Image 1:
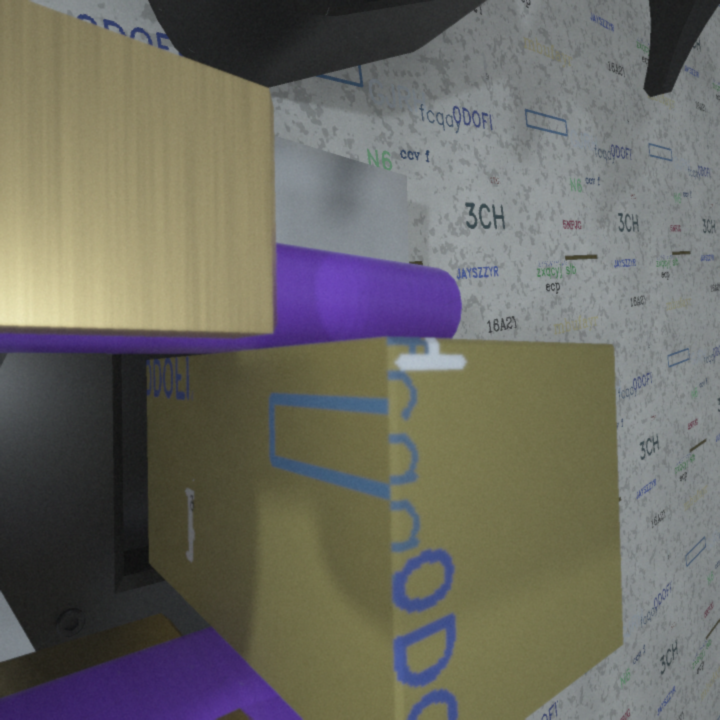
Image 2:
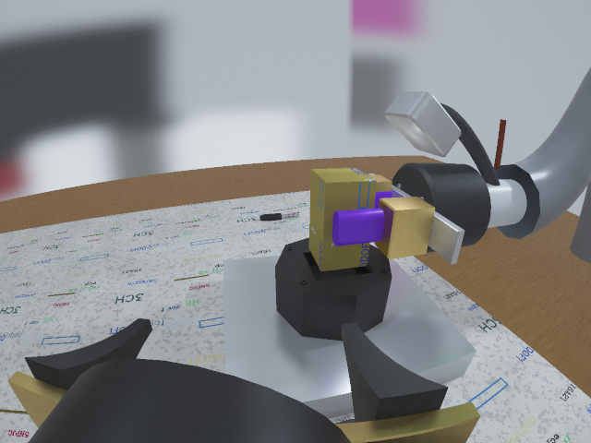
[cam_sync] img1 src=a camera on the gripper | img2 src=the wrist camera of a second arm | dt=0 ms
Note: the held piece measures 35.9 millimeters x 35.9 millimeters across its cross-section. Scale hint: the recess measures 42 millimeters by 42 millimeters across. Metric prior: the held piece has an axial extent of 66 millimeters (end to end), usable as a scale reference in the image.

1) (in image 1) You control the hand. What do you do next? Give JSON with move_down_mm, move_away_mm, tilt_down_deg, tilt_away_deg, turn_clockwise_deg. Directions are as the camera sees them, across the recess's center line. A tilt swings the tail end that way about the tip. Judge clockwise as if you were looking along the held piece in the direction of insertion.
{"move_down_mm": 0.2, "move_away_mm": 0.3, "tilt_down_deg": 0, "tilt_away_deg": 0, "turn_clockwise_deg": 0}
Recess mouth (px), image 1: (235, 448)
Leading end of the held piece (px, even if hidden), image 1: (240, 449)
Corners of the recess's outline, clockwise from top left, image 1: (124, 345), (318, 347), (322, 529), (126, 579)
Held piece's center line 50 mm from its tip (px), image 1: (417, 495)
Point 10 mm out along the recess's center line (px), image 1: (257, 454)
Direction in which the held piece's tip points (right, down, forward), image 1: [-0.62, 0.03, 0.79]
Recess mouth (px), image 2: (336, 260)
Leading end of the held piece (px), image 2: (336, 257)
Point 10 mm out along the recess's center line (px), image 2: (336, 249)
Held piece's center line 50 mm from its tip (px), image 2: (341, 196)
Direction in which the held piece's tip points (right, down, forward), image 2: [-0.01, 0.92, 0.40]
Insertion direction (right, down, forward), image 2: [-0.01, 0.92, 0.40]
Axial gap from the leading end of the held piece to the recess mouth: 3.2 mm
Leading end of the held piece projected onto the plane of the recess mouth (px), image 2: (336, 260)
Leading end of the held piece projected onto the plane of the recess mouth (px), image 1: (234, 447)
